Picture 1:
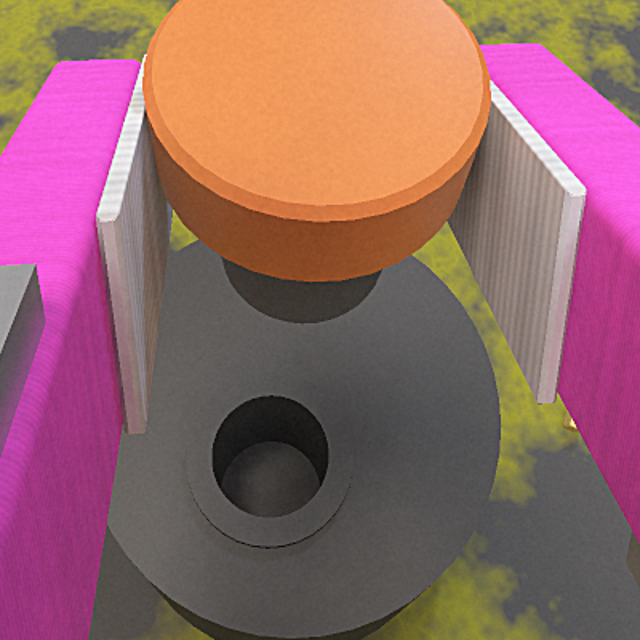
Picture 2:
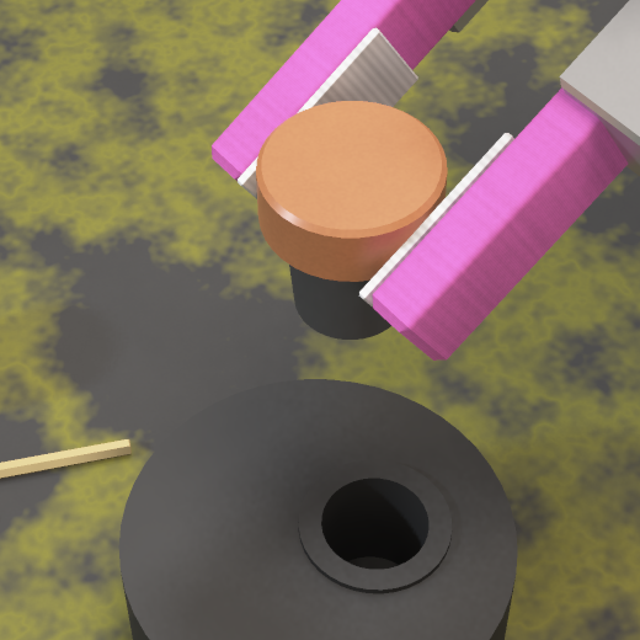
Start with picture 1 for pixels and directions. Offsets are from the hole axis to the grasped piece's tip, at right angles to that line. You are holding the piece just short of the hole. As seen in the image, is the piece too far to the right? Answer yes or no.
Yes
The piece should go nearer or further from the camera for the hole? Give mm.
Nearer, 5.5 mm.
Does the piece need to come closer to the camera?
Yes.
